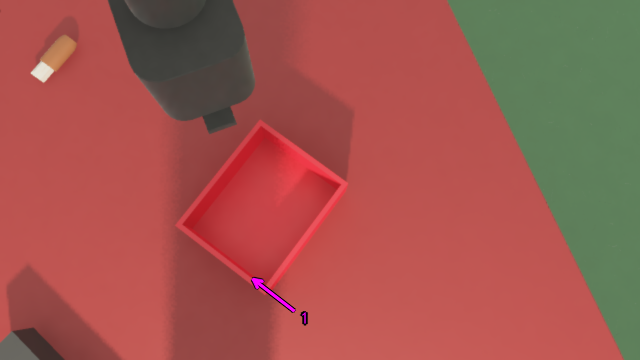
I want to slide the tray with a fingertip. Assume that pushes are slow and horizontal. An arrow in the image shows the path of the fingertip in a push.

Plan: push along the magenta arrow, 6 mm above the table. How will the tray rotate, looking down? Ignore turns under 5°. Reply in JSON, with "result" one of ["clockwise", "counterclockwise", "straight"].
{"result": "clockwise"}
